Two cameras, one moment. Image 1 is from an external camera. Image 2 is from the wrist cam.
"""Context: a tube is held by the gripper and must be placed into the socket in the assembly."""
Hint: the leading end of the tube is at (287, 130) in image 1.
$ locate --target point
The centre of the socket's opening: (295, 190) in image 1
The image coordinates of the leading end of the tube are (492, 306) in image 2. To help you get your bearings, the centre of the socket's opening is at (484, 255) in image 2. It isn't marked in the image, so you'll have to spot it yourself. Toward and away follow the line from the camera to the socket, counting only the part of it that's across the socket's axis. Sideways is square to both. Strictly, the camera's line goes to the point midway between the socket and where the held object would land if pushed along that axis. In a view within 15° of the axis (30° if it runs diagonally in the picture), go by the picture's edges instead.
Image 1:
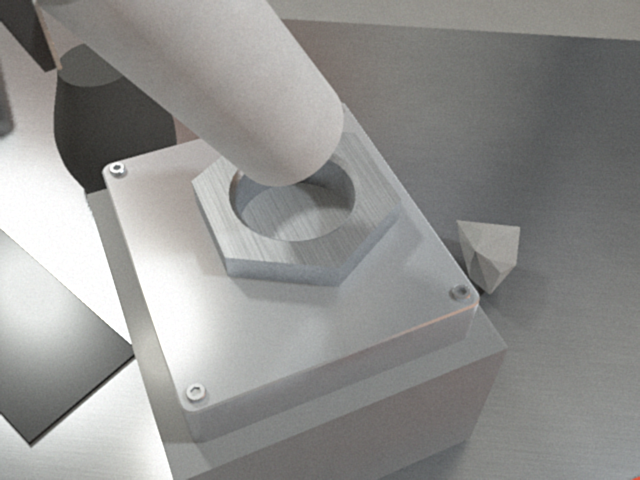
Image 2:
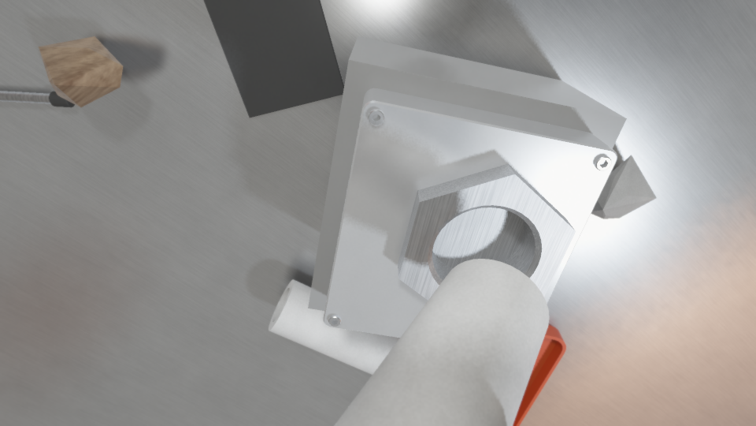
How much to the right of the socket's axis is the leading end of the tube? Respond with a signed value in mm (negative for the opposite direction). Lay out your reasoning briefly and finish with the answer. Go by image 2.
Tip at (492, 306), socket at (484, 255)
Gap along the axis ≈ 29.3 mm
Pushed straight in, it lands at (476, 258)
Its miss has a component of 8.1 px left
Scale that way ≈ 2.54 px/mm
Offset = 8.1 / 2.54 = 3.2 mm
=> -3.2
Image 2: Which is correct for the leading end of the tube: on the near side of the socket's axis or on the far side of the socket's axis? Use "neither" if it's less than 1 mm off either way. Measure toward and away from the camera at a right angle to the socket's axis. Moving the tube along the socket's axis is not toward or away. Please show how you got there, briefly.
Image 2: tip at (492, 306), socket at (484, 255)
Image 1: tip at (287, 130), socket at (295, 190)
Let g be the gap along the axis, d the offset away from image 2's camera, and s the offset to the right in image 2
s ≈ -3.2 mm
In image 2 it looks 17.0 mm out along the axis: 0.58 g + 0.81 d + 0.01 s = 17.0
In image 1 it looks 18.2 mm out along the axis: 0.69 g - 0.43 d + 0.59 s = 18.2
Solving: g = 29.2 mm, d = 0.1 mm
=> neither
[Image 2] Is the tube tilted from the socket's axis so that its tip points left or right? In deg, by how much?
Right, 28 degrees
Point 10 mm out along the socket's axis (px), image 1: (294, 169)
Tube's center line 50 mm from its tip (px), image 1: (196, 35)
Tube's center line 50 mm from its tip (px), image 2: (432, 416)
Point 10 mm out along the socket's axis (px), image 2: (489, 270)
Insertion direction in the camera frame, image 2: [0.01, -0.47, 0.88]
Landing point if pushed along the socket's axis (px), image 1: (290, 196)
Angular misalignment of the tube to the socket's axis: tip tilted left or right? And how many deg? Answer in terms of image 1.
Right, 25 degrees
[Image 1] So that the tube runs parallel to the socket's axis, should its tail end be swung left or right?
Right
